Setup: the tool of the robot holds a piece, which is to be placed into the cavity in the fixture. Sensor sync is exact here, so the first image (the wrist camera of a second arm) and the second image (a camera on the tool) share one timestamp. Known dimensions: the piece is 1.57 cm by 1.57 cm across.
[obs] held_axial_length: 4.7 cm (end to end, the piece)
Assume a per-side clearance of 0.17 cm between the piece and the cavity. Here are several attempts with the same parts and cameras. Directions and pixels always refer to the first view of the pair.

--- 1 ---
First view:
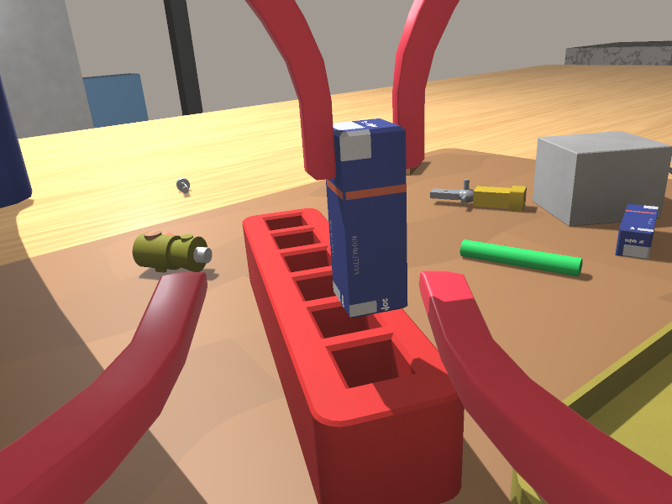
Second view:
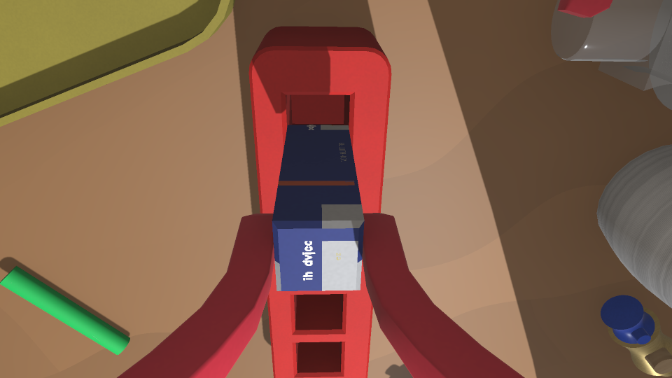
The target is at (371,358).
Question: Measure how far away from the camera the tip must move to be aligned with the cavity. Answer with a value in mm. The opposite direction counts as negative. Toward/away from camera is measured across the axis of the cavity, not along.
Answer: 0.0
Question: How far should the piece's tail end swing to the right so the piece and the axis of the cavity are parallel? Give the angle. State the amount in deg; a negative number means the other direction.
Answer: 0
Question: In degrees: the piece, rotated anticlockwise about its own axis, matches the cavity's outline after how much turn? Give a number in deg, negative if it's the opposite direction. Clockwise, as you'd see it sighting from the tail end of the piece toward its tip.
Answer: 0
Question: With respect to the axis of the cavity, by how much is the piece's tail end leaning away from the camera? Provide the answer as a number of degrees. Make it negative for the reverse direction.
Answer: 0

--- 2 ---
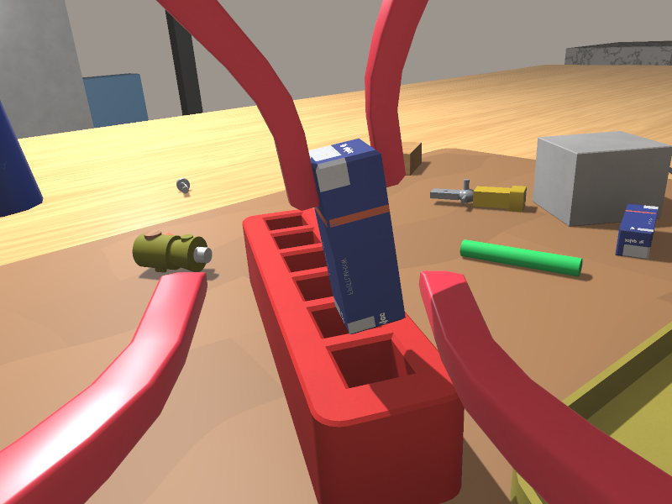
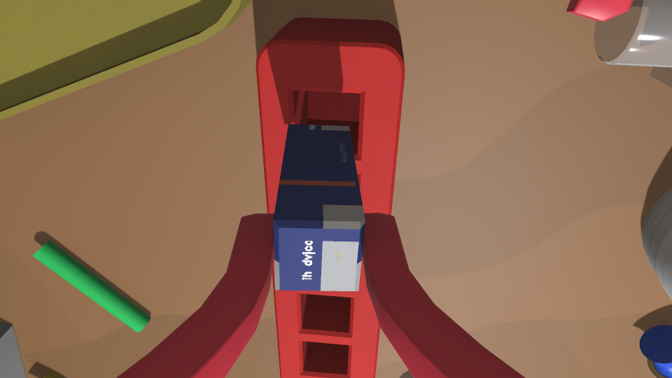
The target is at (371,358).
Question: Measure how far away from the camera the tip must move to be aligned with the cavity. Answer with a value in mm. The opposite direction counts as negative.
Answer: -2.4
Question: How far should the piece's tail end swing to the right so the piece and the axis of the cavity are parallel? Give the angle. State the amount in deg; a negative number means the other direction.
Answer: 7
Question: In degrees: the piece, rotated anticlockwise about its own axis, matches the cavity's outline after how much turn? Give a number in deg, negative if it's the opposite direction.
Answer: 2
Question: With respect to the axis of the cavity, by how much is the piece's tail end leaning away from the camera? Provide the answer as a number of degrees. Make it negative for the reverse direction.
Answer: -4

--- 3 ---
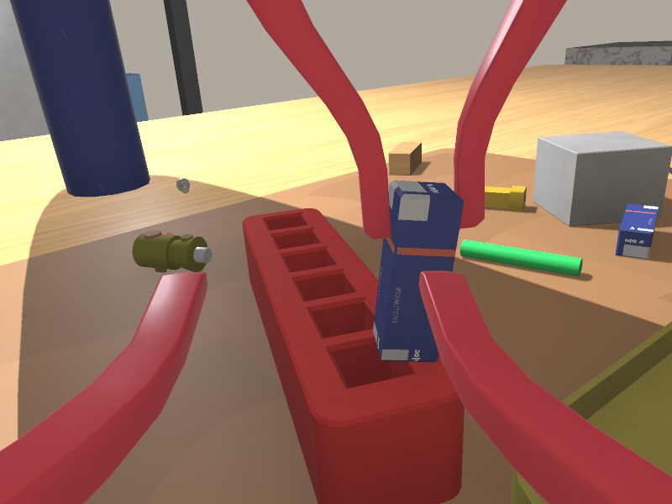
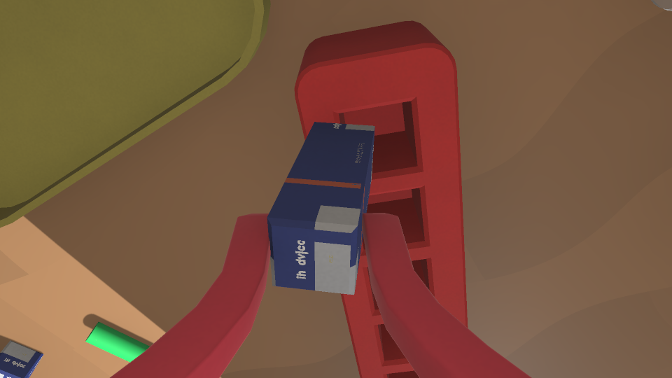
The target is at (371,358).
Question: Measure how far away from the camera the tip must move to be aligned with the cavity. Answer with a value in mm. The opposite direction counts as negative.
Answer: -3.3
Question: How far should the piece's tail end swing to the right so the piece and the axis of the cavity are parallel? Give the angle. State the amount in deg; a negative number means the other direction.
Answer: -8
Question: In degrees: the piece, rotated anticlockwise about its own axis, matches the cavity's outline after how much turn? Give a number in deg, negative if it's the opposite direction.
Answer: 11
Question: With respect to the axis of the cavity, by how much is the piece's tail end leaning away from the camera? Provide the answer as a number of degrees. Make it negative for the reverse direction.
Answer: 2

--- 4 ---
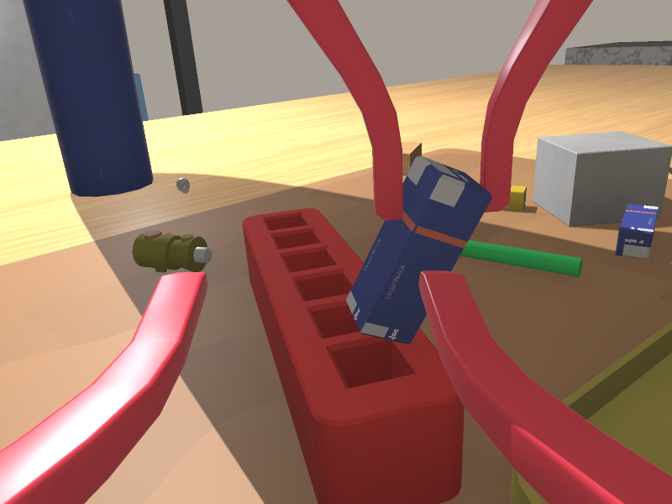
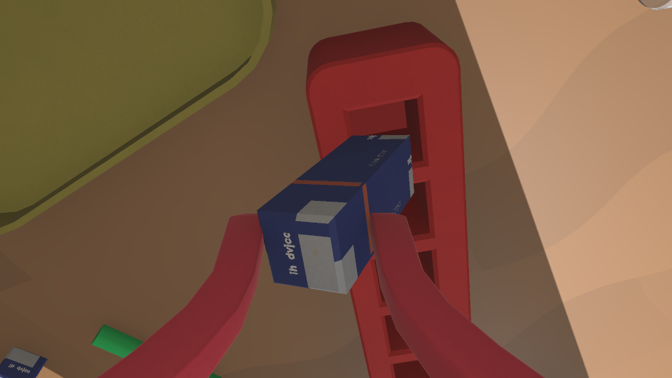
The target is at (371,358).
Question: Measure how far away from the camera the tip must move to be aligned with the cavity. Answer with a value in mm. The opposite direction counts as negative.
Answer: -3.2
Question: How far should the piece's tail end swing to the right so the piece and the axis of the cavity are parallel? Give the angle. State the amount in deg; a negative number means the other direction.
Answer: -27
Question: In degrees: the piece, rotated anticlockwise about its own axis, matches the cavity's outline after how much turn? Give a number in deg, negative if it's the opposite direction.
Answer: 1
